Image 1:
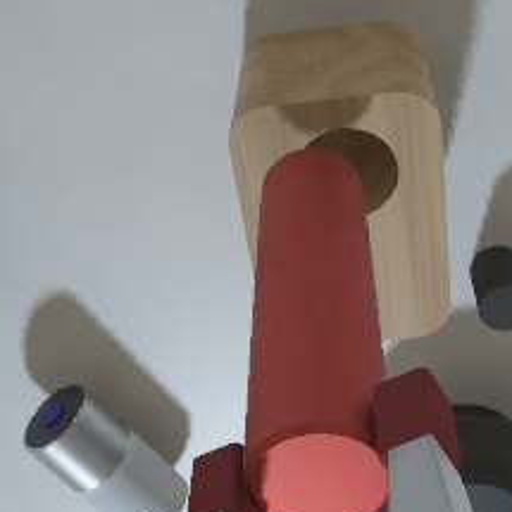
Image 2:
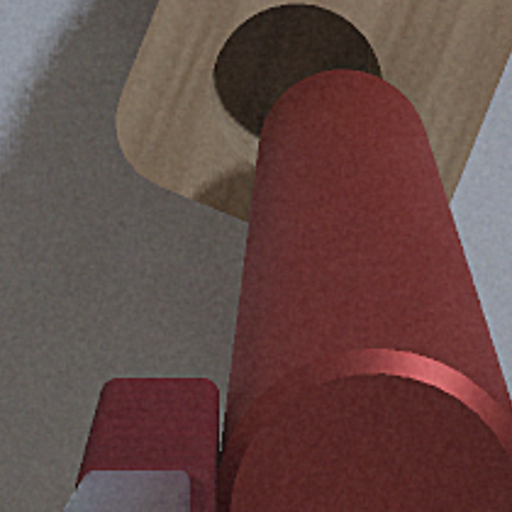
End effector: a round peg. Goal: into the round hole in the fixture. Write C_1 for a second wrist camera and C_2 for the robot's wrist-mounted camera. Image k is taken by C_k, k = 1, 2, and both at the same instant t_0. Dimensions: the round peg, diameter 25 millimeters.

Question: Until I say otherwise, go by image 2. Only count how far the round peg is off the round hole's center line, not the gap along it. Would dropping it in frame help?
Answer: No
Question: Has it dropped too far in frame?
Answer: Yes
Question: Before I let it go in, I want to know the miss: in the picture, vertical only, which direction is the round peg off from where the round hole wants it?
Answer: Down
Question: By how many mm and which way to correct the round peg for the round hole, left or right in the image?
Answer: 6.5 mm left
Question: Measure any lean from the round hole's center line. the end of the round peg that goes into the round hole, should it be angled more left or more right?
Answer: left
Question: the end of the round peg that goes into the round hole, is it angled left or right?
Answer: right
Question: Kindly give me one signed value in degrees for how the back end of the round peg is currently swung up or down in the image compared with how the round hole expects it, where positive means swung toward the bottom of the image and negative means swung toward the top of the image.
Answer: +1.8°
